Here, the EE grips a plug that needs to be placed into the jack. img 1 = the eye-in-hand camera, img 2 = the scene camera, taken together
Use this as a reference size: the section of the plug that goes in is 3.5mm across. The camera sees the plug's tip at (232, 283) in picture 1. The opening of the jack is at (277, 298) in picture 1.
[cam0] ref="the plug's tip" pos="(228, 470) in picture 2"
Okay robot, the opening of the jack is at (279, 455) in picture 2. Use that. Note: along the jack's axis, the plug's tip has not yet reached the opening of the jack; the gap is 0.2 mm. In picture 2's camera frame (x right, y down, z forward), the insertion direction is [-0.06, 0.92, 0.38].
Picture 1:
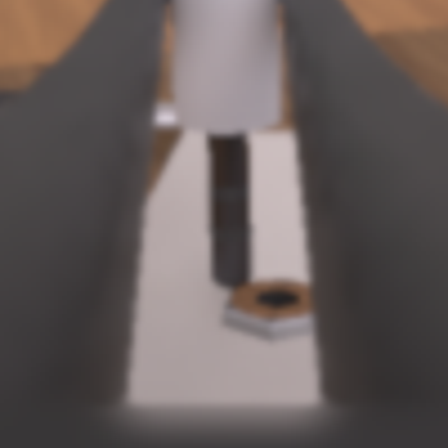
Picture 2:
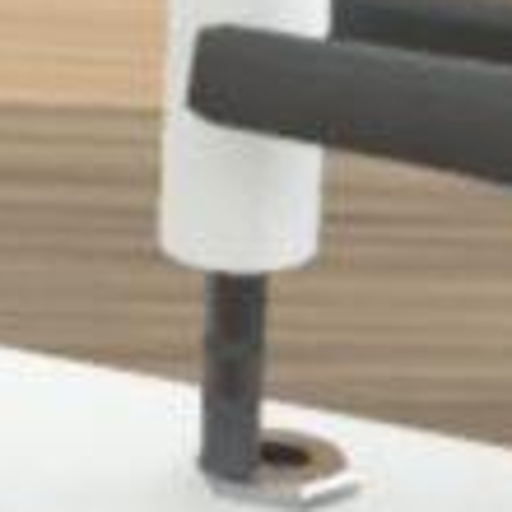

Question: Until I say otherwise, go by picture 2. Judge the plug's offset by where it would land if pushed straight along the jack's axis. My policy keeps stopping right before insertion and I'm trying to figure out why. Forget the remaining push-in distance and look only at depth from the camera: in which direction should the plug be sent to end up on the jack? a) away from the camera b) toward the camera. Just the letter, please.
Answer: a
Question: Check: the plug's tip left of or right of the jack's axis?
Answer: Left
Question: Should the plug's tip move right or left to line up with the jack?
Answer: Right
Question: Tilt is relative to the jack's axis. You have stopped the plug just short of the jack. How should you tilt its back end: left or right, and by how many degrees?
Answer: Right, 4°
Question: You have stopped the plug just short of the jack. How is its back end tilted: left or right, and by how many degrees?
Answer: Left, 4°
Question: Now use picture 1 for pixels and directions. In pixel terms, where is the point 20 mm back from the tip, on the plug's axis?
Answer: (225, 47)
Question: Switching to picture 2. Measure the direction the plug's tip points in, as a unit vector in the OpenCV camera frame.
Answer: [0.01, 0.92, 0.38]
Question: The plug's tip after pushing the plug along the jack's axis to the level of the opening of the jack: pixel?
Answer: (228, 474)
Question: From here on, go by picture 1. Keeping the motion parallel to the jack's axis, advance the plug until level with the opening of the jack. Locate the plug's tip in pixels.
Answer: (232, 286)
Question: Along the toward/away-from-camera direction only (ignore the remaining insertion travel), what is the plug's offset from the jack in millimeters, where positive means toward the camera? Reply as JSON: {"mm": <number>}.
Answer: {"mm": -2.5}
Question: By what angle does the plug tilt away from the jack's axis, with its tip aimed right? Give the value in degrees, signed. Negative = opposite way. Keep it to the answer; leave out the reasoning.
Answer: 1
